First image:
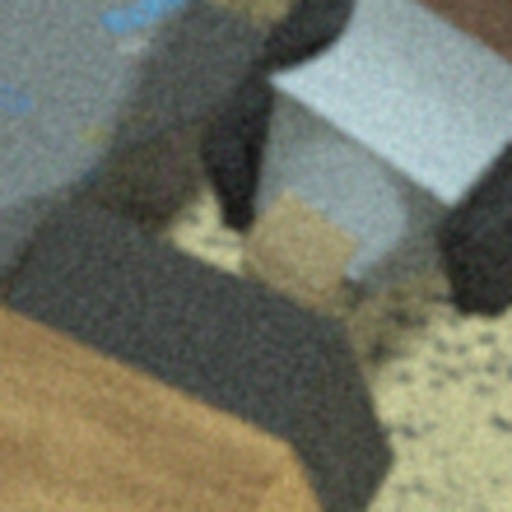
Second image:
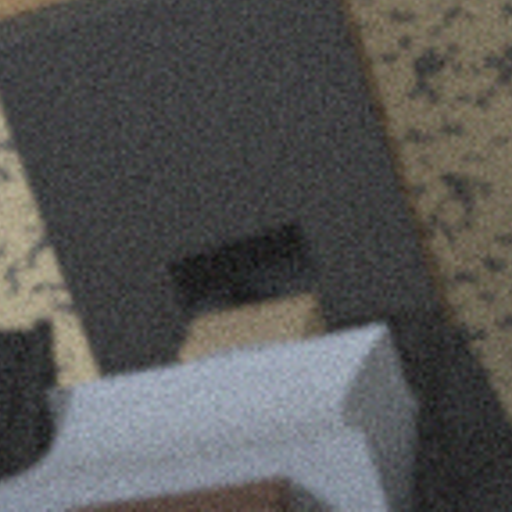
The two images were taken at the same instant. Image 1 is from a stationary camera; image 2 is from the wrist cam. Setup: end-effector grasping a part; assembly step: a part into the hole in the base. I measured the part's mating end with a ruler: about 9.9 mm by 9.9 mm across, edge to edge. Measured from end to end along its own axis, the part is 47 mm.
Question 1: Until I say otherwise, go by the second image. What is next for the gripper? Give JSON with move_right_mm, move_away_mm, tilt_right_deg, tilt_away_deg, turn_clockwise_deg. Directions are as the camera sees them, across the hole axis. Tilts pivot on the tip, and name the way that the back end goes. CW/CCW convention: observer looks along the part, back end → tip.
{"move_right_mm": -1.6, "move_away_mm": -1.5, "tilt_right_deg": 11, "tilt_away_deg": -4, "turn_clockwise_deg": -1}
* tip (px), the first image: (274, 299)
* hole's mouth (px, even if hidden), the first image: (250, 354)
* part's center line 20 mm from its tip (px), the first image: (394, 155)
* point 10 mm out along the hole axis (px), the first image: (295, 271)
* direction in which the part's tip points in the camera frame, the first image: [-0.65, 0.73, -0.18]
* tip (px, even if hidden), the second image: (276, 347)
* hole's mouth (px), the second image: (254, 303)
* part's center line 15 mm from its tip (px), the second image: (245, 433)
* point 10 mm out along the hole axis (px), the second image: (257, 346)
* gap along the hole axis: 6.8 mm
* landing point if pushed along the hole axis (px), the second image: (274, 318)
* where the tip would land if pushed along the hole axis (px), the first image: (243, 355)

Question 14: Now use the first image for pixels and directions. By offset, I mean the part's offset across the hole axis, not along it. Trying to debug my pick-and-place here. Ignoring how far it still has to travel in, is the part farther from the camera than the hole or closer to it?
Farther

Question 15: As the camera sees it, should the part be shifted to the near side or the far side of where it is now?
the near side
